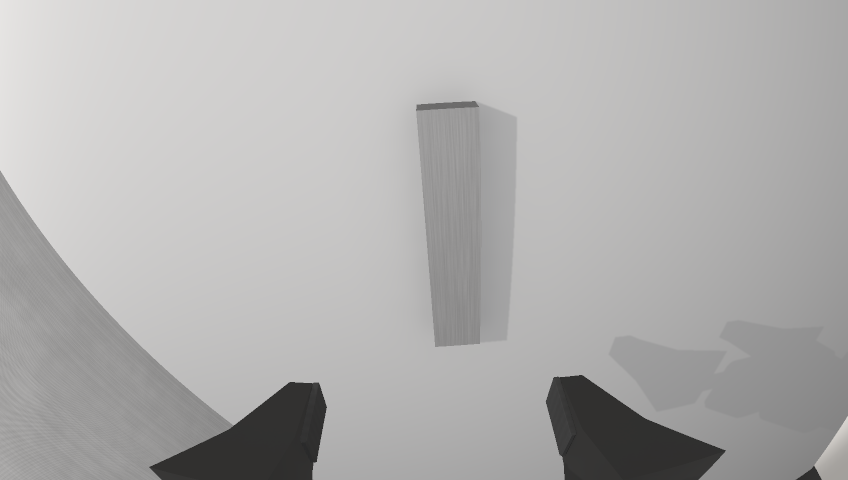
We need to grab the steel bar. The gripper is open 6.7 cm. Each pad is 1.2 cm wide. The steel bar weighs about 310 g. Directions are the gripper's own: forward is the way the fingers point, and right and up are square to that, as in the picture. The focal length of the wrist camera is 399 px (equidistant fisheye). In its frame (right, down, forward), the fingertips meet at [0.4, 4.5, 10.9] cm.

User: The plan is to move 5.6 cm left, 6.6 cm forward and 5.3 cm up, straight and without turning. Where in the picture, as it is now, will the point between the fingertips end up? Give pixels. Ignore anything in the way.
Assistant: [279, 151]

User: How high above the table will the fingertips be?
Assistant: 3.0 cm

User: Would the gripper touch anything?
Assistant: No
